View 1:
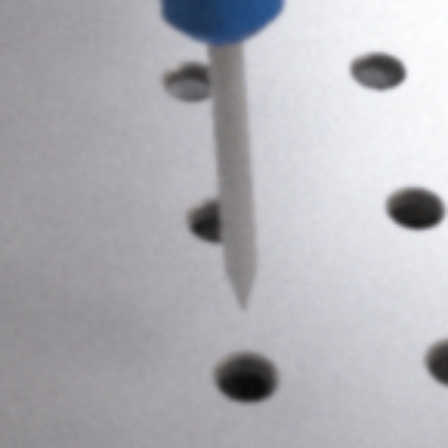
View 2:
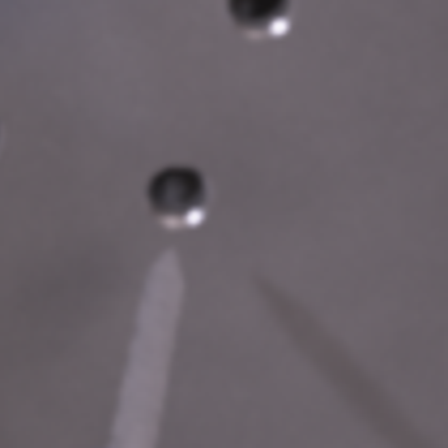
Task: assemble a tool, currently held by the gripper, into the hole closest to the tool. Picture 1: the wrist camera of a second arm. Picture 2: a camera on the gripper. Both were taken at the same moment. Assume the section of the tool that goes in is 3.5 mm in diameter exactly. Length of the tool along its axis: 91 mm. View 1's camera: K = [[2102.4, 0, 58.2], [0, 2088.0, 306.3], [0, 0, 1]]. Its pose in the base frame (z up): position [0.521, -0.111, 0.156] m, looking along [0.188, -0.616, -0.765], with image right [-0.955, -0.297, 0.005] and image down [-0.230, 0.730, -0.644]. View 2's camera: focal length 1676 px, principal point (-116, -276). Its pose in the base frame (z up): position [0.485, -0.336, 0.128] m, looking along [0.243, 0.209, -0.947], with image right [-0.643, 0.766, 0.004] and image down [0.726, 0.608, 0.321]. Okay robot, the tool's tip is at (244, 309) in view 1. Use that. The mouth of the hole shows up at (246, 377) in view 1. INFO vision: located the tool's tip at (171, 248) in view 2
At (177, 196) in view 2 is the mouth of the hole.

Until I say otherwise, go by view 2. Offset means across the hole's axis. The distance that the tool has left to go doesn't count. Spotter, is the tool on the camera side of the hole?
Yes
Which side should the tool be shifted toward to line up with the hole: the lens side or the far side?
the far side
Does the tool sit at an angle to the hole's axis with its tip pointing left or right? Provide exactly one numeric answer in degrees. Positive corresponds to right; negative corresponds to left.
+16
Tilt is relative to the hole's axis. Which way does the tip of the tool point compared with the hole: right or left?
Right
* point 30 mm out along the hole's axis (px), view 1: (269, 182)
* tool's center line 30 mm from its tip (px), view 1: (226, 53)
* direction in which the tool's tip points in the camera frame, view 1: [0.11, 0.81, 0.57]
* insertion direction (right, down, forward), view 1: [0.00, 0.64, 0.77]
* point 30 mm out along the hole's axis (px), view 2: (237, 403)
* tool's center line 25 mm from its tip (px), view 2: (135, 428)
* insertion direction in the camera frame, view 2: [0.00, -0.32, 0.95]
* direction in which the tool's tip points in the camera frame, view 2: [0.27, -0.31, 0.91]
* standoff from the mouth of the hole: 9 mm
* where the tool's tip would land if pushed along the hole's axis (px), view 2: (156, 195)
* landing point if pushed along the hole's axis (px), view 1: (238, 362)
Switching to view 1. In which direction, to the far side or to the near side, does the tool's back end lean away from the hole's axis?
far side
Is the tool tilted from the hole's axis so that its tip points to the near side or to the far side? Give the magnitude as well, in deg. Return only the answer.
near side, 14 degrees
